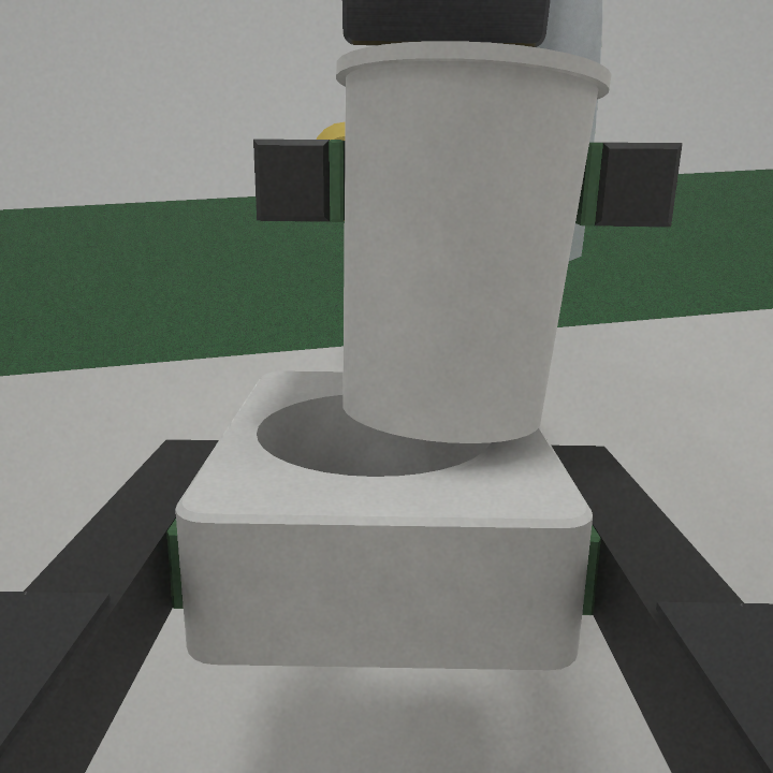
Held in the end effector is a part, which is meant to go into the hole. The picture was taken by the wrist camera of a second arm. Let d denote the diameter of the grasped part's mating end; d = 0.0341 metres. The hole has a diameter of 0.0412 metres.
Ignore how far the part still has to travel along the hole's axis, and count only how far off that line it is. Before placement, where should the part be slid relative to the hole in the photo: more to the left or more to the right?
It should be slid more to the left.
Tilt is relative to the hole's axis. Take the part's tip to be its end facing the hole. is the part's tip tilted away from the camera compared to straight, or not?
no
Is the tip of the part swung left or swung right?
It's swung left.
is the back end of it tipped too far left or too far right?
right
